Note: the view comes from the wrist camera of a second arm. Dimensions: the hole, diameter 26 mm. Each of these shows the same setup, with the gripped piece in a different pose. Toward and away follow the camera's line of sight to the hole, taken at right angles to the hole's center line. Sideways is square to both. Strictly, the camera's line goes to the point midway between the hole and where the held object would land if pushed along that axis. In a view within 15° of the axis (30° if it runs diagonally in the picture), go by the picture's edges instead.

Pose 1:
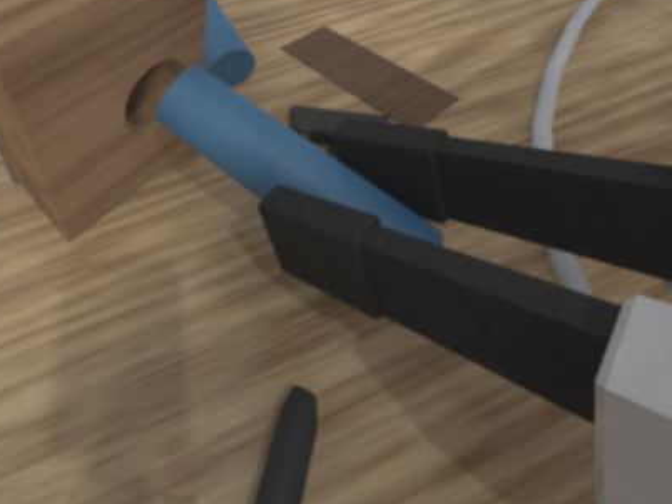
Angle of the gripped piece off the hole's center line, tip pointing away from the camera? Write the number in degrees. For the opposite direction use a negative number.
-17
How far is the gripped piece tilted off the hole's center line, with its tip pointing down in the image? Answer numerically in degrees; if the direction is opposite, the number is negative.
-1
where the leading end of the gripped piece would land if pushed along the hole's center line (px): (170, 88)
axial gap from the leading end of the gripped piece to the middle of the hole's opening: 0.37 cm

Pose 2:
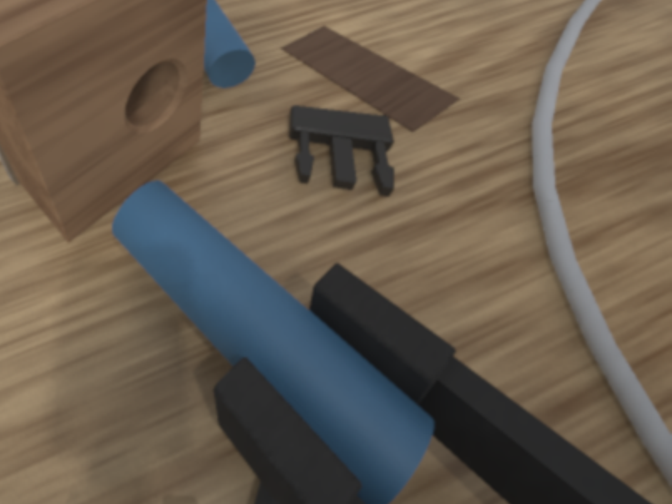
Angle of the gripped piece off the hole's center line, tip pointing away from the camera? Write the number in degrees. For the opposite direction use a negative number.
0
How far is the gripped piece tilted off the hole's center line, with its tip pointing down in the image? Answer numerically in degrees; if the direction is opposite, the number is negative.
0
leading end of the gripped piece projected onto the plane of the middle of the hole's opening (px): (107, 177)
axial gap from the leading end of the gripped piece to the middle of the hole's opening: 1.82 cm

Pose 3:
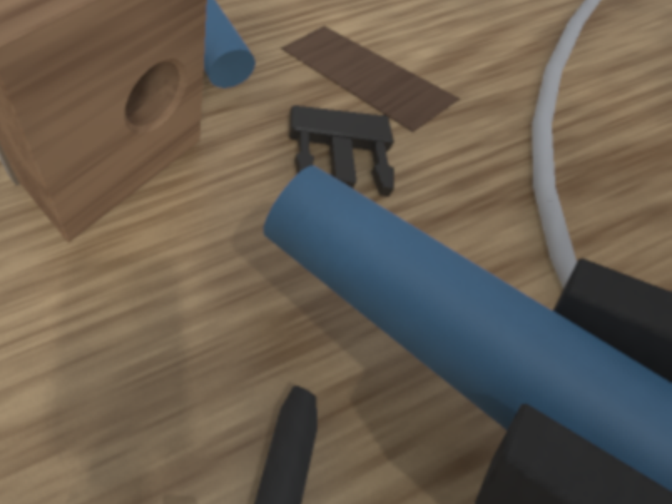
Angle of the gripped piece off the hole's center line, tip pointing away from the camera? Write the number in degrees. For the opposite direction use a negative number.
4
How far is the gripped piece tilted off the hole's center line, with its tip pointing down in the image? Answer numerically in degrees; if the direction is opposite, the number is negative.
1
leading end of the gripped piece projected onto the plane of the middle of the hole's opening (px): (157, 105)
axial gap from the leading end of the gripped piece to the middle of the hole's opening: 5.48 cm

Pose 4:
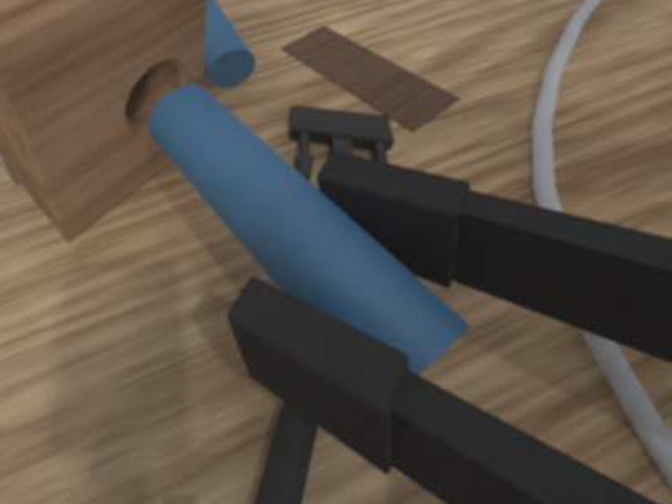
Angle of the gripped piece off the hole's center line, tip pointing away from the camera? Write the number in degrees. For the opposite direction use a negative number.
7
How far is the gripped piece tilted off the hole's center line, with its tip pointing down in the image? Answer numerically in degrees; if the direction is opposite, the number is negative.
-8
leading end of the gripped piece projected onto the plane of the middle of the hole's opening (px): (156, 98)
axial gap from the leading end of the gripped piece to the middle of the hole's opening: 1.09 cm

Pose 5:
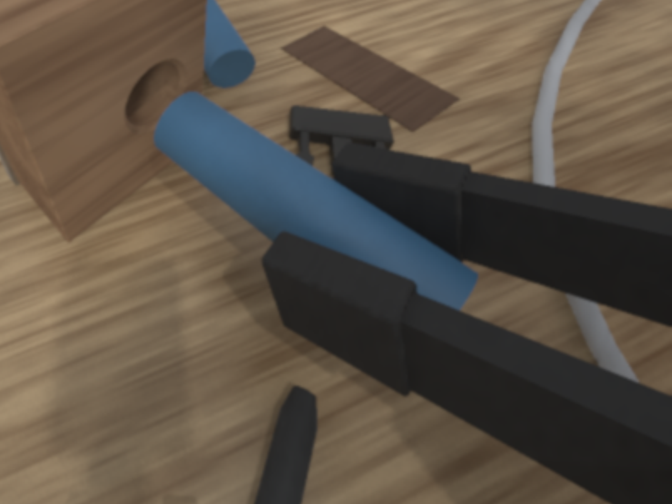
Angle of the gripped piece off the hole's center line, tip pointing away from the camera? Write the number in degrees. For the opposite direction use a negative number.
0
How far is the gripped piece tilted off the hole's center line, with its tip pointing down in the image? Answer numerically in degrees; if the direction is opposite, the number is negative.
0
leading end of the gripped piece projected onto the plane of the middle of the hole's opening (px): (160, 108)
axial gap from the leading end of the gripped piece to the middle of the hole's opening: 0.94 cm

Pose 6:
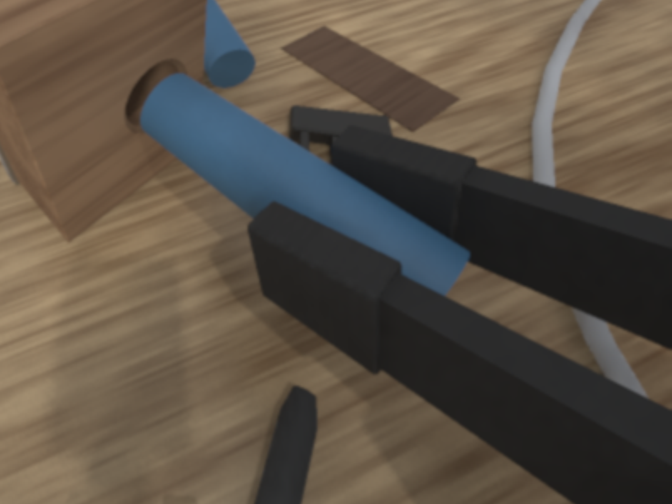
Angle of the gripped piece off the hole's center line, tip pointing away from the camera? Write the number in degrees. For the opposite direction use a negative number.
0
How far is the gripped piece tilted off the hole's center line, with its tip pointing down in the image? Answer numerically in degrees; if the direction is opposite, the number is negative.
0
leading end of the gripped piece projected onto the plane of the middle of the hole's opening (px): (156, 97)
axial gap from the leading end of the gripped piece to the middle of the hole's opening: 0.54 cm
